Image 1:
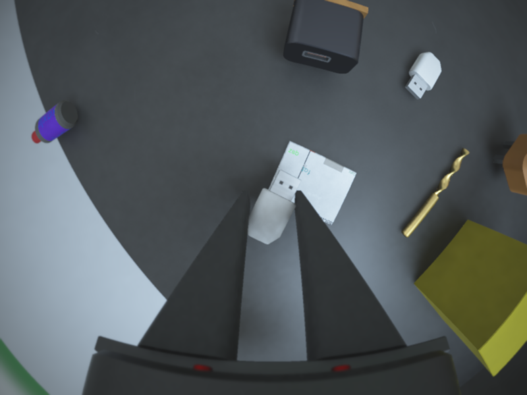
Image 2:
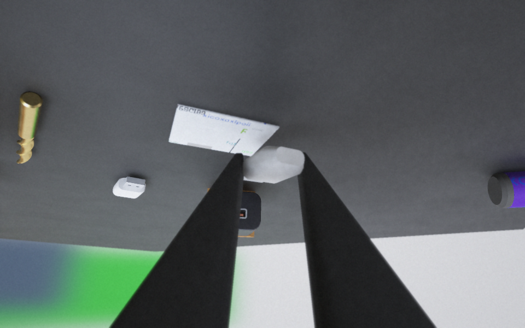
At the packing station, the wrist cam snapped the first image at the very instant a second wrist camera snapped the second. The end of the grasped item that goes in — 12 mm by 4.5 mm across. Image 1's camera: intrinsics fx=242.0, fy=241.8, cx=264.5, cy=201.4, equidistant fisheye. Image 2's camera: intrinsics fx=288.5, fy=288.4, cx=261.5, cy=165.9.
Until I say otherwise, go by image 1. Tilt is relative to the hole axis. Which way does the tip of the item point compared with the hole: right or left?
Right
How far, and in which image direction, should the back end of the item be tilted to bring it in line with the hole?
14° to the right
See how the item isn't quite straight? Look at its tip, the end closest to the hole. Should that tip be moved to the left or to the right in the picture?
Left
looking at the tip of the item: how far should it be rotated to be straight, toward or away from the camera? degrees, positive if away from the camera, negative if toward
-7°
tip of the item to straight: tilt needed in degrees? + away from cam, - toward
-7°
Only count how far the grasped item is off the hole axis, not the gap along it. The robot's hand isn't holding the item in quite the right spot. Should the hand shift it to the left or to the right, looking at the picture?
It should shift it to the right.
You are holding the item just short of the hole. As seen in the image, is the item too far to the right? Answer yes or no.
No
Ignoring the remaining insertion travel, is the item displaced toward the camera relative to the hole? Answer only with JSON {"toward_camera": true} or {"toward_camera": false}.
{"toward_camera": false}
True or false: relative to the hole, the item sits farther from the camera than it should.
True
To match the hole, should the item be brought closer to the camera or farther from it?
Closer
